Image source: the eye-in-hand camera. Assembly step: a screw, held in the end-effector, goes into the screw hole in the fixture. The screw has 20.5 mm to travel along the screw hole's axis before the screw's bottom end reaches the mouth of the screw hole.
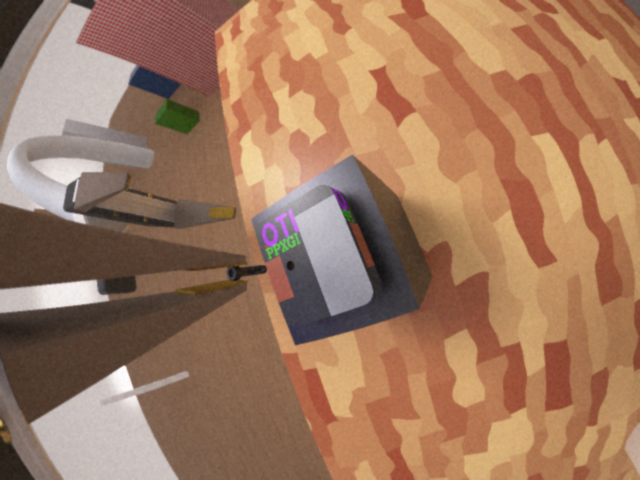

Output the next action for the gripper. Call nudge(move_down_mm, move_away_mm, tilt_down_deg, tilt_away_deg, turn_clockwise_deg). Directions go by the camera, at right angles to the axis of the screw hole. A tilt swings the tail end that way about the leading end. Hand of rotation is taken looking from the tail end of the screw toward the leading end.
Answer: nudge(-0.1, 0.2, 0, 0, 0)
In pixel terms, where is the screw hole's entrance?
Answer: (290, 265)
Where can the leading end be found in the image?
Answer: (263, 269)
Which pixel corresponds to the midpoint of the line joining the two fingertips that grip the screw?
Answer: (238, 272)
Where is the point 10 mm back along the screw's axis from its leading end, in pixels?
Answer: (247, 271)
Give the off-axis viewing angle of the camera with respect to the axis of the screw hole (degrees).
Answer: 35°
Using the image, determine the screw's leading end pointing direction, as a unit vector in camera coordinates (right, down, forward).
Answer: [0.48, 0.01, 0.88]
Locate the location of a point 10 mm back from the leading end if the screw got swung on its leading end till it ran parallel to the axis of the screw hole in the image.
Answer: (247, 271)
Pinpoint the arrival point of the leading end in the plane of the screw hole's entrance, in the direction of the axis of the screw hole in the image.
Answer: (290, 265)
